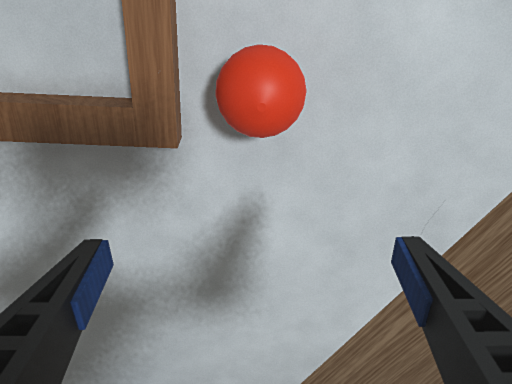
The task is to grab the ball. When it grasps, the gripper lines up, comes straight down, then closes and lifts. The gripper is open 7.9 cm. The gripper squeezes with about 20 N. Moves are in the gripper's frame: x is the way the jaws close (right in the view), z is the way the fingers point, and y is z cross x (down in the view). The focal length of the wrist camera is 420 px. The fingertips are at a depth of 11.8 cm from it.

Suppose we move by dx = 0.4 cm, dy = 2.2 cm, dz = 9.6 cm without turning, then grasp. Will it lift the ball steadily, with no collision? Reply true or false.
false

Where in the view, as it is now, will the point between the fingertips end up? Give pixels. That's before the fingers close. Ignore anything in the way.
(260, 166)

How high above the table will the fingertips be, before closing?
2.6 cm

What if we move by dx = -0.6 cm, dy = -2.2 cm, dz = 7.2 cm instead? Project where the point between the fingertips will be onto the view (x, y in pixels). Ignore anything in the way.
(237, 95)

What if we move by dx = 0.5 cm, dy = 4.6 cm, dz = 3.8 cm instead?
(266, 280)

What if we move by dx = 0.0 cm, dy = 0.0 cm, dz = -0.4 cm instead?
(252, 260)

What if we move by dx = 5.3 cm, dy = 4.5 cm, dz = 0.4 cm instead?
(407, 345)
